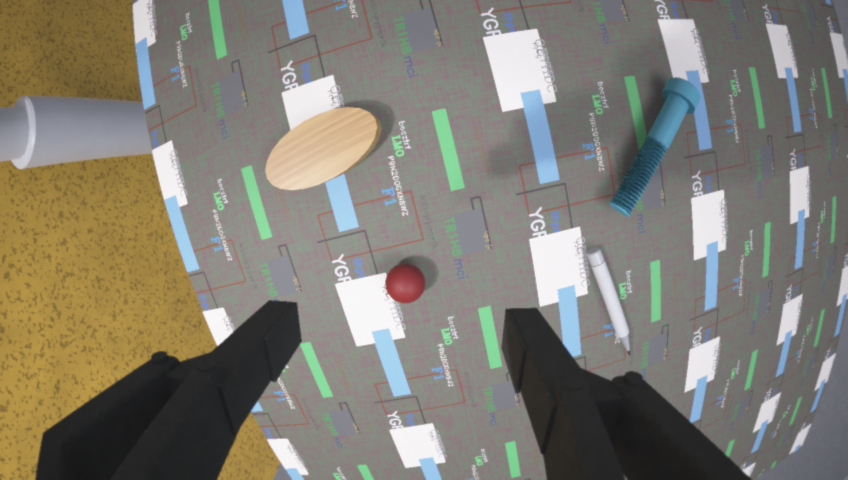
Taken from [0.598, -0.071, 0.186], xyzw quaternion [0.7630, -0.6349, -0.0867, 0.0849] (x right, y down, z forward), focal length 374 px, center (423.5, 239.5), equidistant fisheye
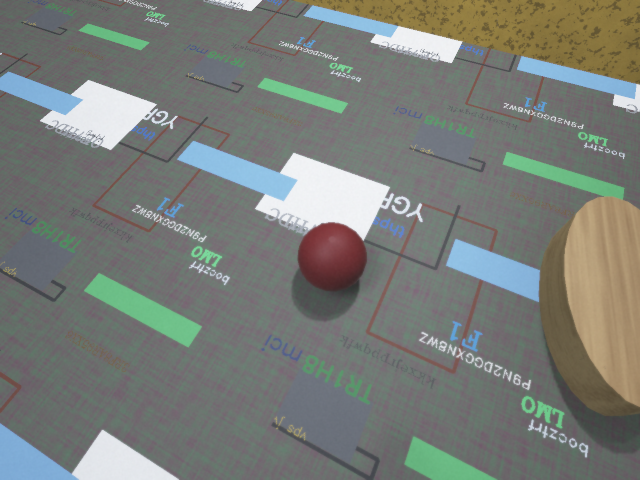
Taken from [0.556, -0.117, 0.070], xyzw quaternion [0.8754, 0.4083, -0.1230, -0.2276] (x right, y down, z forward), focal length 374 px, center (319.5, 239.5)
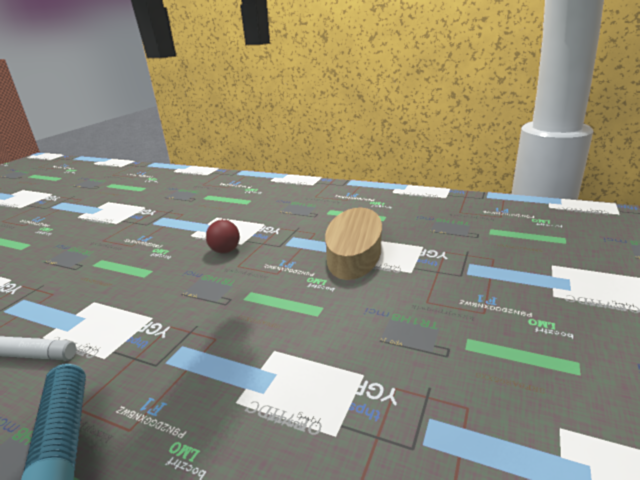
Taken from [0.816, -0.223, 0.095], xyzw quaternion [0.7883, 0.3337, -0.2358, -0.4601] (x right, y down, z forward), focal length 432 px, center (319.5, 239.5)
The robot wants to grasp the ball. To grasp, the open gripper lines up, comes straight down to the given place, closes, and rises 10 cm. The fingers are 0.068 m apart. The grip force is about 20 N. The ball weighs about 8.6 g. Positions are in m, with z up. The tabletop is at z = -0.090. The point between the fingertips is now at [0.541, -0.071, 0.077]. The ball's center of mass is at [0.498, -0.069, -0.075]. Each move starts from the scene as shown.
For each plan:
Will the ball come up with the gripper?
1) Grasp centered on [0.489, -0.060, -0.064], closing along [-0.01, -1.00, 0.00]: No
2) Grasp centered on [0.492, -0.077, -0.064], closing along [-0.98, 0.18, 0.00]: No
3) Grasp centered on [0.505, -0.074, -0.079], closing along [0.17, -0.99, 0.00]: Yes
